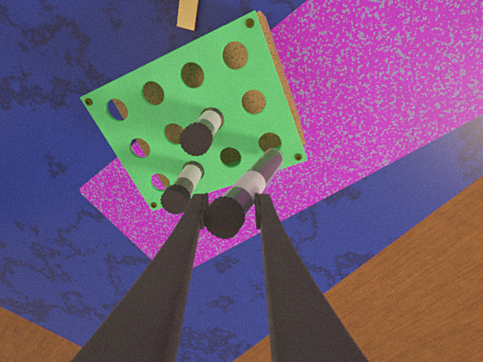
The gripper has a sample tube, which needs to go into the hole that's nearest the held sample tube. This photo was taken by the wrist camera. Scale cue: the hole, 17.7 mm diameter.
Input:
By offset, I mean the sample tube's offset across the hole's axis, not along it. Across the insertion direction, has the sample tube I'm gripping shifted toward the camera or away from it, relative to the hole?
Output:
It has shifted away from the camera.

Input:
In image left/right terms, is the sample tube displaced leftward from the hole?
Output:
No

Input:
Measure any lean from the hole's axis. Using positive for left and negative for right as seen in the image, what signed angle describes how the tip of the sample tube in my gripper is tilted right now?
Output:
-15°
